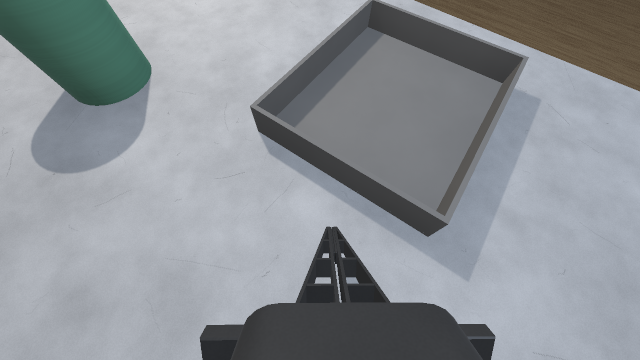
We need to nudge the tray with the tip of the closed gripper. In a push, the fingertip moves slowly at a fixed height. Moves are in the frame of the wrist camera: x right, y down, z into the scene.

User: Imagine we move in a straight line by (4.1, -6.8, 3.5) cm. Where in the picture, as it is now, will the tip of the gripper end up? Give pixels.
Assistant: (379, 140)

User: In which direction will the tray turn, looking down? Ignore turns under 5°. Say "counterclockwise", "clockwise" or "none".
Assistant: none

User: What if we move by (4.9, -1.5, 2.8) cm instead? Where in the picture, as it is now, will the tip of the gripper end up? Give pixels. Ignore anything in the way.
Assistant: (390, 206)

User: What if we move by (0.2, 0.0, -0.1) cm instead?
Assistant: (334, 231)
